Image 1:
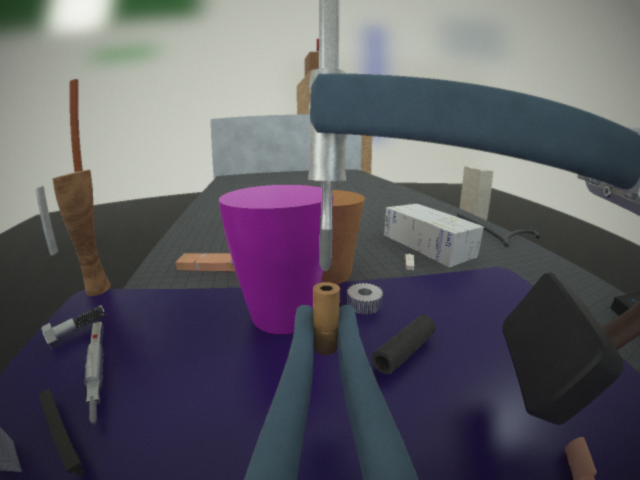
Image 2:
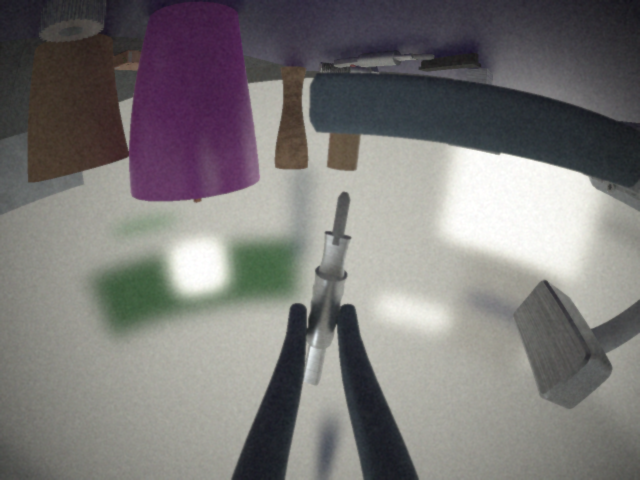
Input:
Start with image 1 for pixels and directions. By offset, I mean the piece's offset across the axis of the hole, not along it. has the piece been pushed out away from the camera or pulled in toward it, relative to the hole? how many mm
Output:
pulled in toward the camera, 1.8 mm

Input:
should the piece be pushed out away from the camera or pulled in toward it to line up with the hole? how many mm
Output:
pushed out away from the camera, 1.8 mm

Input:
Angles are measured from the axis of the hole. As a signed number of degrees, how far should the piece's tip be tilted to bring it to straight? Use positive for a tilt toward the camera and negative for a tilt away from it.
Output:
-3°

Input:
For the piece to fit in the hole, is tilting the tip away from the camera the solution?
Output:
Yes

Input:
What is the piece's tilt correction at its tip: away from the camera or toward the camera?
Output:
The tip needs 3° away from the camera.
